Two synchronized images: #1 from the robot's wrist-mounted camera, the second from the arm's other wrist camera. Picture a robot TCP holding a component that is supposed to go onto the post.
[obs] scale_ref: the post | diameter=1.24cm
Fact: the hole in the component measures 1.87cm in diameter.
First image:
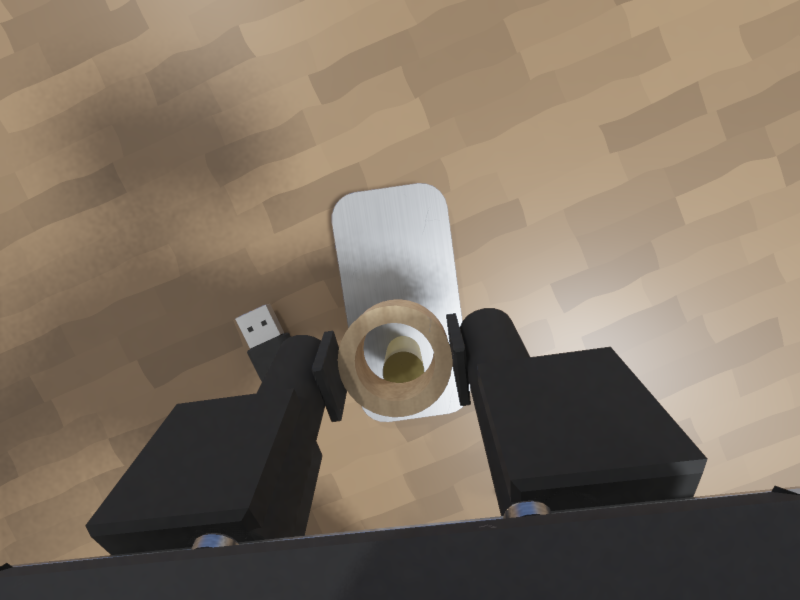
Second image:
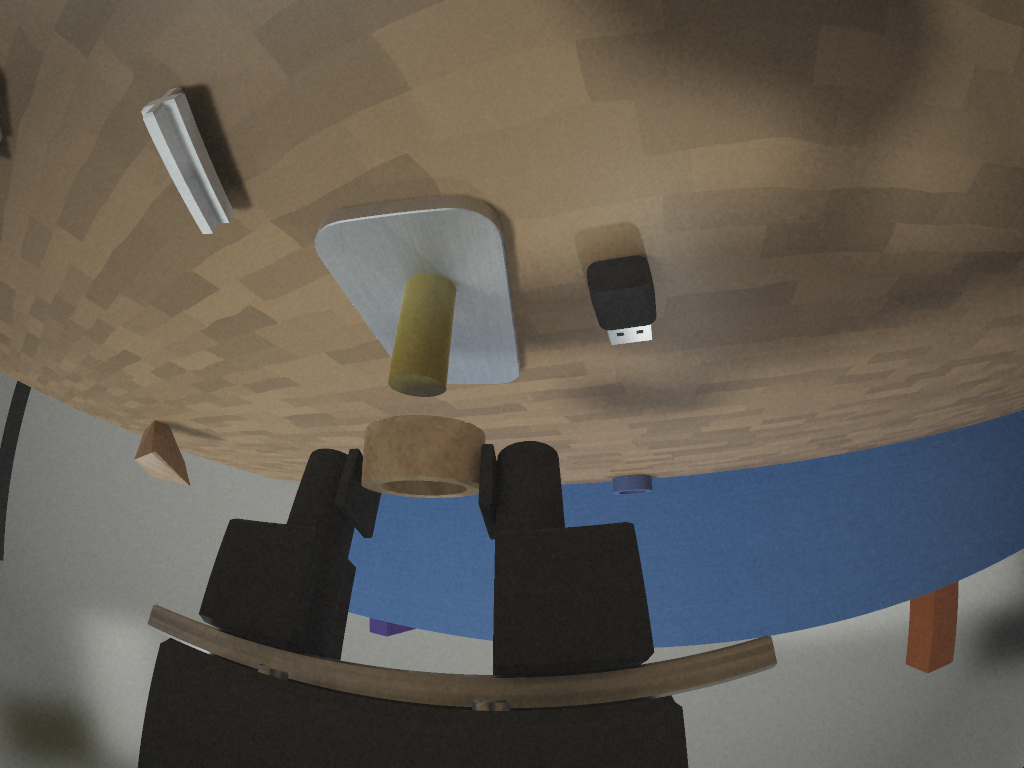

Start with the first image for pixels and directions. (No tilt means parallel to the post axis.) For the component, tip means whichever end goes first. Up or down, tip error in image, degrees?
Up 2.4°
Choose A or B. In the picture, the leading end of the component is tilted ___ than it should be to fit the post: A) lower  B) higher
B
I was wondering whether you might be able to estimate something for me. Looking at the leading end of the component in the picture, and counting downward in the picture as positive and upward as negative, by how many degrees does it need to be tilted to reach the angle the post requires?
+2.4°
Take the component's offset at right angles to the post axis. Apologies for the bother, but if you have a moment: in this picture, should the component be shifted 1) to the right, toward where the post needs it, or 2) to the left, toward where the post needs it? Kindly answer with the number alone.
1
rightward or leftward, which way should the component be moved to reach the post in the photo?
rightward
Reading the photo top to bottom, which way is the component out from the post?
Toward the top
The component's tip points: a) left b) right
b
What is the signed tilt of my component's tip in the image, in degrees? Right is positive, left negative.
3.4°
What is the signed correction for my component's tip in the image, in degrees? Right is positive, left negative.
-3.4°
